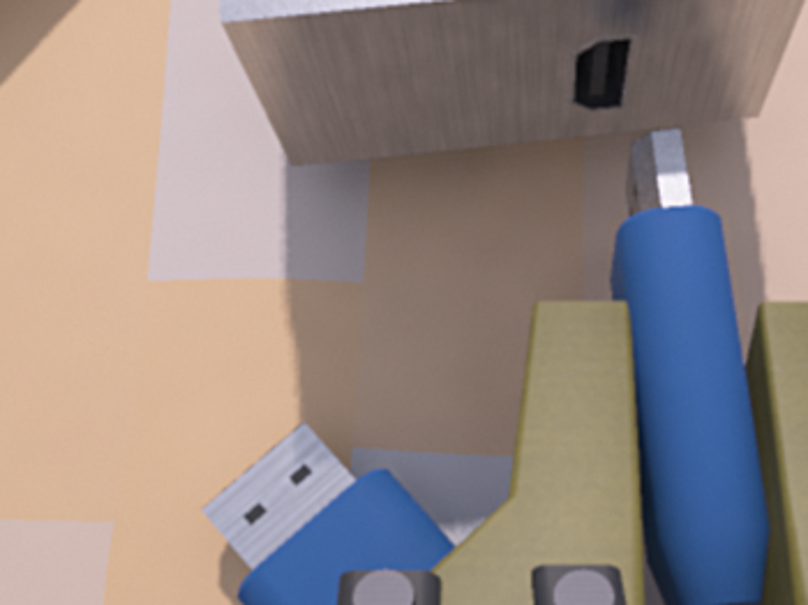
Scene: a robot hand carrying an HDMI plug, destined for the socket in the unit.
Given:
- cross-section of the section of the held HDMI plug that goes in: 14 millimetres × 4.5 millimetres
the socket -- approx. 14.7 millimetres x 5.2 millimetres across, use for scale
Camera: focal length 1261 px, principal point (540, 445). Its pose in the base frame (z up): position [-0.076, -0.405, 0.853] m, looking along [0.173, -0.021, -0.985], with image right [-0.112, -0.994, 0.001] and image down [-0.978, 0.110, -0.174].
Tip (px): (650, 162)
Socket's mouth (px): (600, 76)
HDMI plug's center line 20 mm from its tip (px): (677, 353)
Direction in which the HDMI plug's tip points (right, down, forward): [-0.11, -0.97, 0.24]
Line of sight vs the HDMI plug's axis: 64°
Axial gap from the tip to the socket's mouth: 8.5 mm
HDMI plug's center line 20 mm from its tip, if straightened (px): (676, 357)
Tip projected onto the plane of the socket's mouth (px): (639, 83)
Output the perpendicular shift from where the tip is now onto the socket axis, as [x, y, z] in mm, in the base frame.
[0.0, 4.1, 2.4]
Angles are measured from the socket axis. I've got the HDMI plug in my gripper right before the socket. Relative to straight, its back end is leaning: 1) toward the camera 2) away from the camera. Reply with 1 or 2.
1
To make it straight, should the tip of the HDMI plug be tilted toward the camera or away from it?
The tip should be tilted 4° toward the camera.
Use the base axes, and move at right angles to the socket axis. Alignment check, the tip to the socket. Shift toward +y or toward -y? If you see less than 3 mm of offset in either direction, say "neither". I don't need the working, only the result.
+y
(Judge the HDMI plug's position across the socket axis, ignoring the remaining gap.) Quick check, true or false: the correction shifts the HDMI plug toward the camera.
True
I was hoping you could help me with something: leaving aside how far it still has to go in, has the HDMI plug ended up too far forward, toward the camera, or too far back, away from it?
back
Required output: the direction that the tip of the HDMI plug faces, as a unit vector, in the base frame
[1.00, 0.00, -0.06]
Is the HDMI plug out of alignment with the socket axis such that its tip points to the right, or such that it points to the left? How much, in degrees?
0°
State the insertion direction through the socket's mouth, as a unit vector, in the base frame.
[1.00, 0.00, 0.00]
